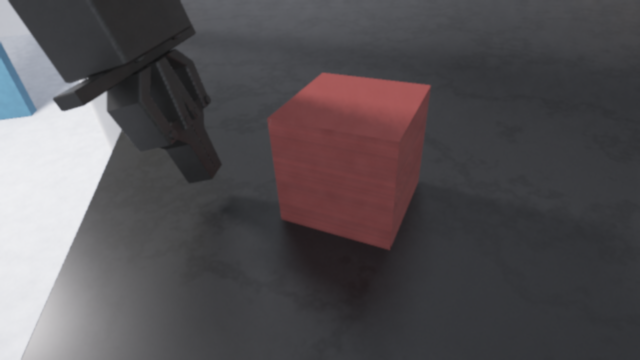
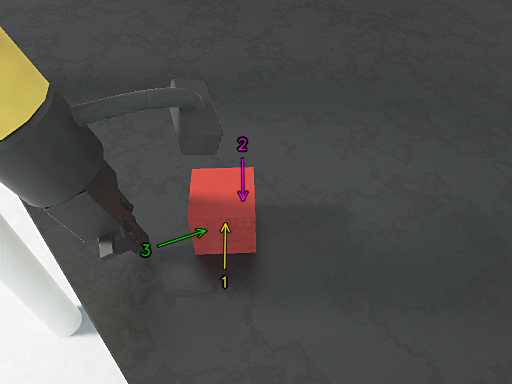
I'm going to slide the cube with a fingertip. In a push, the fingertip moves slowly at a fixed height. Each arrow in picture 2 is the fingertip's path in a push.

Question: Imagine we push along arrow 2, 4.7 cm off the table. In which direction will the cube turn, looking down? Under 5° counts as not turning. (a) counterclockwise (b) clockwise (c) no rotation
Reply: b
